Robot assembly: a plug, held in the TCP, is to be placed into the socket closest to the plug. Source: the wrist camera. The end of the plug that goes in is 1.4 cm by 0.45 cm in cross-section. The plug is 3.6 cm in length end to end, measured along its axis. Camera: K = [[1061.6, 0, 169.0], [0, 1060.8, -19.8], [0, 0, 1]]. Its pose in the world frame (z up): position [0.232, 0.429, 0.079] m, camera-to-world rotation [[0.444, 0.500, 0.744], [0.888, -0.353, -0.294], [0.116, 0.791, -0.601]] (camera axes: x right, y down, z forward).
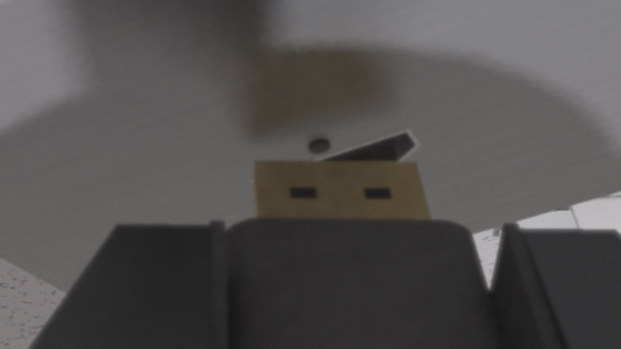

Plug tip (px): [333, 178]
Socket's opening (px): [338, 166]
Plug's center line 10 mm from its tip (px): [346, 263]
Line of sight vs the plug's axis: 42.6°
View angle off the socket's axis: 64.4°
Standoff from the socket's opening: 2.8 mm
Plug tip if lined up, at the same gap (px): [345, 194]
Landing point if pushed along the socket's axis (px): [326, 150]
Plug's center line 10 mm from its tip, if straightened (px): [358, 288]
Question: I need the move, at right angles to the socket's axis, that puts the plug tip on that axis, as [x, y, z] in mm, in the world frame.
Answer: [3.8, -0.2, 0.0]
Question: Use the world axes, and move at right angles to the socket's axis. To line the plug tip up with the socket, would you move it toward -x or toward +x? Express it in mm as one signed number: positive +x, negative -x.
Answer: 3.8
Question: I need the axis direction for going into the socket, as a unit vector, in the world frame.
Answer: [0.00, 0.00, -1.00]
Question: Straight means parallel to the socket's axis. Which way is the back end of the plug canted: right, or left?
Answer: It's canted left.
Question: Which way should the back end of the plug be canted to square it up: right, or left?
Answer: It should be canted right.
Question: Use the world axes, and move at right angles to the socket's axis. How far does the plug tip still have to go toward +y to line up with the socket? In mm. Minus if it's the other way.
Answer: -0.2
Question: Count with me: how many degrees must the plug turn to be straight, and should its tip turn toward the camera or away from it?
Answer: 22.5 degrees, toward the camera.
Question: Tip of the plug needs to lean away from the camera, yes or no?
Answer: No
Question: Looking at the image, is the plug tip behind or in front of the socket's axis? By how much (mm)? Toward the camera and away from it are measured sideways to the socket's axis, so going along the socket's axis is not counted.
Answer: In front, 3.7 mm
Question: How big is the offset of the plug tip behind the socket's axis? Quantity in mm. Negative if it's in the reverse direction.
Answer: -3.7
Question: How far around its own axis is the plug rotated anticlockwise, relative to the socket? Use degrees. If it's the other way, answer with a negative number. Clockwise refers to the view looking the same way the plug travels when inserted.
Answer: -26.8
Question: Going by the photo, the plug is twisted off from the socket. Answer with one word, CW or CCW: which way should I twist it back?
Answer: CCW
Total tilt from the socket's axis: 22.6°
